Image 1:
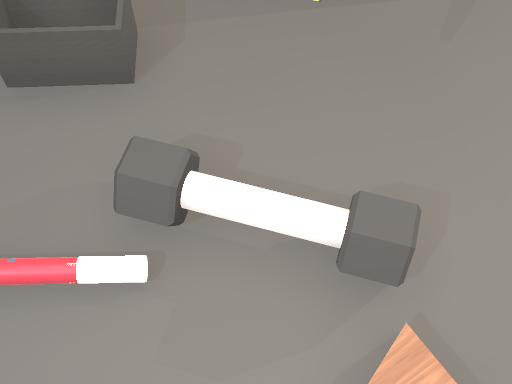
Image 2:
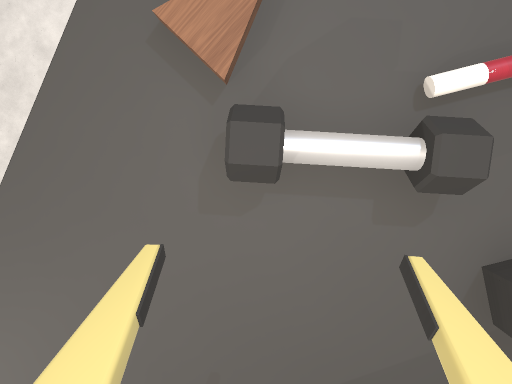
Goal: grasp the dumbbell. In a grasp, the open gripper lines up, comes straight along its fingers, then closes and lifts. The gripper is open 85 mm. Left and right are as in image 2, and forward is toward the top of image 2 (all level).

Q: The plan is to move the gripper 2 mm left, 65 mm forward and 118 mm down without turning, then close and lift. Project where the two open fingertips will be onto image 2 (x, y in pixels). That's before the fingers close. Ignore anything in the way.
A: (207, 107) and (331, 112)

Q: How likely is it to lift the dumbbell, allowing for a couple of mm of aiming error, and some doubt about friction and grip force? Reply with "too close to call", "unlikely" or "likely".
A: unlikely

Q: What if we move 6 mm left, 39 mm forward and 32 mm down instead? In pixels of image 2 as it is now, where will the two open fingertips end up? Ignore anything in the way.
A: (169, 142) and (362, 151)

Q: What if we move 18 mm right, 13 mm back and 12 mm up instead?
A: (209, 300) and (468, 312)
